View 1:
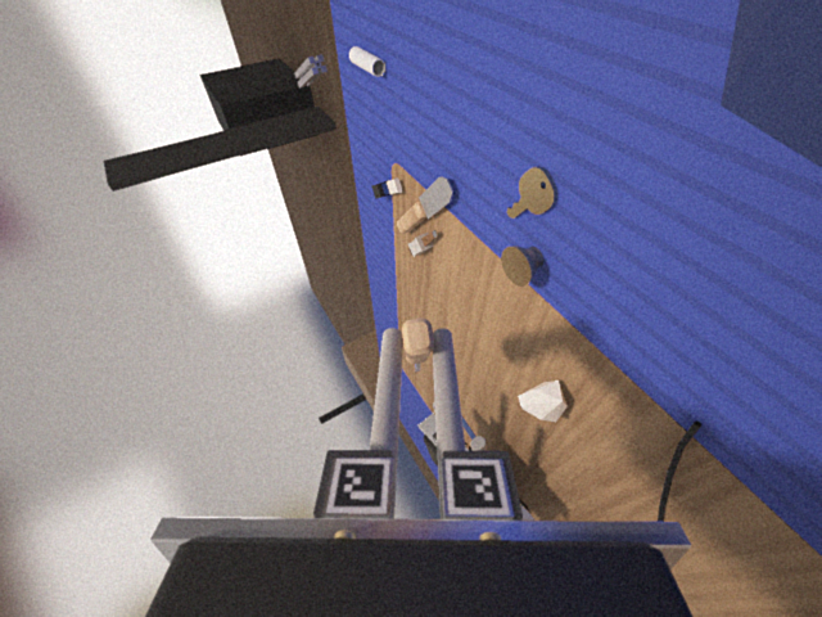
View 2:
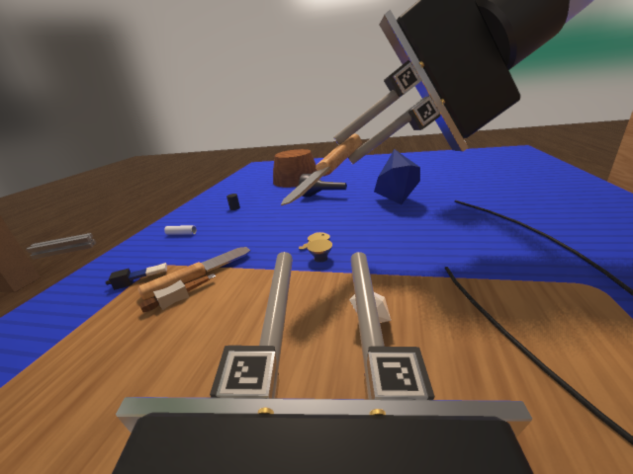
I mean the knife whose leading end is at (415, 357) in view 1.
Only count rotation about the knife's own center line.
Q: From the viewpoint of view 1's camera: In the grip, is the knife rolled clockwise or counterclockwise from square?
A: counterclockwise

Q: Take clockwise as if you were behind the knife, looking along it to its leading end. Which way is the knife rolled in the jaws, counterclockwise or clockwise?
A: counterclockwise

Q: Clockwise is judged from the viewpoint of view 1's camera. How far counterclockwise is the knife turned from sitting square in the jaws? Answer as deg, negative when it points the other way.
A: 8.3

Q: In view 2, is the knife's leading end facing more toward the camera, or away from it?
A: toward

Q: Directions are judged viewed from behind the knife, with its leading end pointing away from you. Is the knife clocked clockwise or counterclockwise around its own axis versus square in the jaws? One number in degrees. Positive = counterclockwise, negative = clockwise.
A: 8.3
